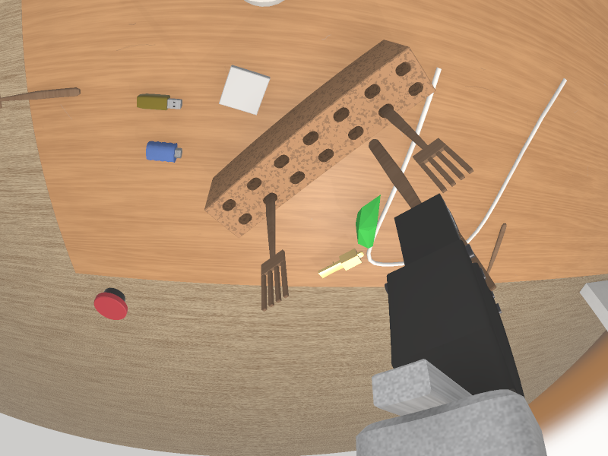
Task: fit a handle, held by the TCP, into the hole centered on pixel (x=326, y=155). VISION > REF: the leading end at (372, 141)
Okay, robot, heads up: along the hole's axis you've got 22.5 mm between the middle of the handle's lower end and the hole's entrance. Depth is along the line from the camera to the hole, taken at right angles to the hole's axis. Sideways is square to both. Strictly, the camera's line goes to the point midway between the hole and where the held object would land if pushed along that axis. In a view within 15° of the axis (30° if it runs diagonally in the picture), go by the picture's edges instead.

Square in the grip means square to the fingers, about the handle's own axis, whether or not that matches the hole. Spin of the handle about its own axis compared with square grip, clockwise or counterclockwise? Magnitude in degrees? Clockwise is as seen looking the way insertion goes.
7° counterclockwise
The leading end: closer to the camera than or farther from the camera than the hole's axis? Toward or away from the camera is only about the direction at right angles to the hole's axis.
closer
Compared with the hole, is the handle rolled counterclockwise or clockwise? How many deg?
7° counterclockwise
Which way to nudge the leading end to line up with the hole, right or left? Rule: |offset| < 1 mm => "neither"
left
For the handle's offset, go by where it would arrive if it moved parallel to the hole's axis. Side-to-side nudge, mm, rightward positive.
-34 mm
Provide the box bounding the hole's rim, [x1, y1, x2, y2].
[318, 148, 333, 162]
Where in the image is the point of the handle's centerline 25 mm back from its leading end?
(382, 156)
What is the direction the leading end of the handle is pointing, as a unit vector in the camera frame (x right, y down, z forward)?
[-0.09, -0.59, 0.81]
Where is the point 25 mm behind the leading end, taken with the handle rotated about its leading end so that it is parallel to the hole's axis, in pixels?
(383, 156)
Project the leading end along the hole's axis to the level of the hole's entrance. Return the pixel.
(363, 130)
